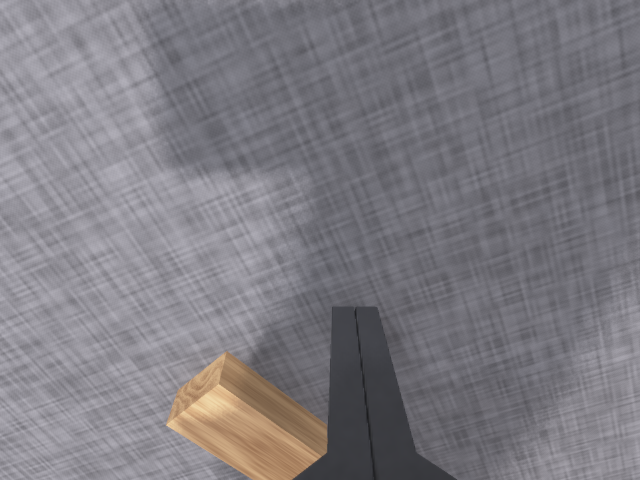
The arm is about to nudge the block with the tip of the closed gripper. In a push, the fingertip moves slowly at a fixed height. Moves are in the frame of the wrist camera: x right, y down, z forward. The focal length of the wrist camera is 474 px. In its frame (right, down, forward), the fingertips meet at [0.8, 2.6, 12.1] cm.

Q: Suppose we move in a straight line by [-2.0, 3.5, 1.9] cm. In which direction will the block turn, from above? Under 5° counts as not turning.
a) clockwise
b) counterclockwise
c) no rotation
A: a

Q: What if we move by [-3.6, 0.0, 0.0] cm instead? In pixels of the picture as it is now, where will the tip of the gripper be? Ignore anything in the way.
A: [211, 342]
